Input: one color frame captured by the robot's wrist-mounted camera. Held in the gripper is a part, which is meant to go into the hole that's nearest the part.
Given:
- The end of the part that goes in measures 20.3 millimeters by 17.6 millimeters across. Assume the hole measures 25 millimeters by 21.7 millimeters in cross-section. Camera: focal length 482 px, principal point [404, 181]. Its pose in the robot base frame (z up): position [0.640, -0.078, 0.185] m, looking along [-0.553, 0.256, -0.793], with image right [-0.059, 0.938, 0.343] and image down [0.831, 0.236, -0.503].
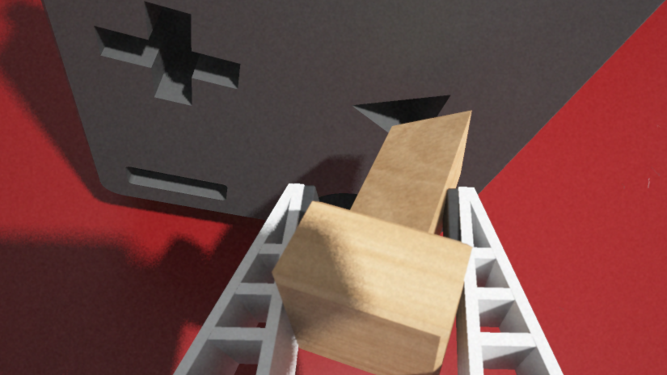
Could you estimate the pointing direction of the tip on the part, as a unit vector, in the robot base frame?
[-0.96, 0.28, -0.02]

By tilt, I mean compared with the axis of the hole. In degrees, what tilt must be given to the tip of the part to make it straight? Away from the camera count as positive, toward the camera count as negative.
-8°

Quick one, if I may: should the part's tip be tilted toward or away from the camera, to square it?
Toward

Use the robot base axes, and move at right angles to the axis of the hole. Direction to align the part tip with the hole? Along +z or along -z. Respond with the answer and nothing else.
-z

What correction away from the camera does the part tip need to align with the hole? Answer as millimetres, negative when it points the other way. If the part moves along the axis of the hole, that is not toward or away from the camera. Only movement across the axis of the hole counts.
9

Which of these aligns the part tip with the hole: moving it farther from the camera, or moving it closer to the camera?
Farther

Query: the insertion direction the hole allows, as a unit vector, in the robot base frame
[-1.00, -0.04, 0.00]

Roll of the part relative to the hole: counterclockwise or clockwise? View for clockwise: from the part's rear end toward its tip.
Counterclockwise

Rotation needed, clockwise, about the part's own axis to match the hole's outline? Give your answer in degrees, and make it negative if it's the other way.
20

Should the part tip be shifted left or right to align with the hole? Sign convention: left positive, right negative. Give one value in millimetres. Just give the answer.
9

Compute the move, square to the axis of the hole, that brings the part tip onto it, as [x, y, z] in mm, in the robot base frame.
[0.2, -4.9, -11.4]

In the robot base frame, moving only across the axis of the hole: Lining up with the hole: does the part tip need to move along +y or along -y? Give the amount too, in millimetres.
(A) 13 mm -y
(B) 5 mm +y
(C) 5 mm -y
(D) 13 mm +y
C

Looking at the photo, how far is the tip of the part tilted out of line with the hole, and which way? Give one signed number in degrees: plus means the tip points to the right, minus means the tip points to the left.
17°

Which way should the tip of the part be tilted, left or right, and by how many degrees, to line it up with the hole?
Left, 17 degrees

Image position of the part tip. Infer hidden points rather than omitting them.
[441, 135]

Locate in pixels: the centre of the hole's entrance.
[405, 118]

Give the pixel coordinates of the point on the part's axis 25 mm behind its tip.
[408, 219]

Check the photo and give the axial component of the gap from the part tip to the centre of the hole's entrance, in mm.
12

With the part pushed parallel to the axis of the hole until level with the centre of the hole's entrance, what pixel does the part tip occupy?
[440, 95]

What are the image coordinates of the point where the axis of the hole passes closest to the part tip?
[404, 158]
